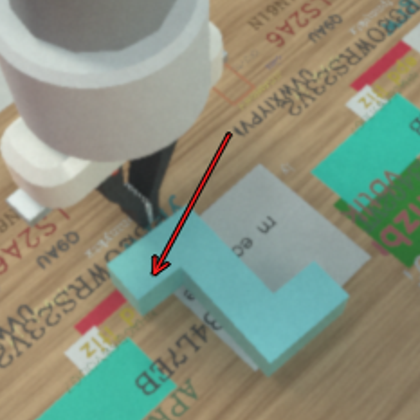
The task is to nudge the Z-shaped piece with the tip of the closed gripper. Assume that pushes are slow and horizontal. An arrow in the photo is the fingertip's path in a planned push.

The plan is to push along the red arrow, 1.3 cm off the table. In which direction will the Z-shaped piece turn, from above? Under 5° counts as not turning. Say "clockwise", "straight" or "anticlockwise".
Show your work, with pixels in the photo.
The push goes from (229, 134) to (154, 273).
In the photo, it goes mostly down.
The center of mass is at (226, 289).
The push's line passes left of the center of mass.
Pushing down, left of the center of mass, turns it counterclockwise.
Answer: anticlockwise
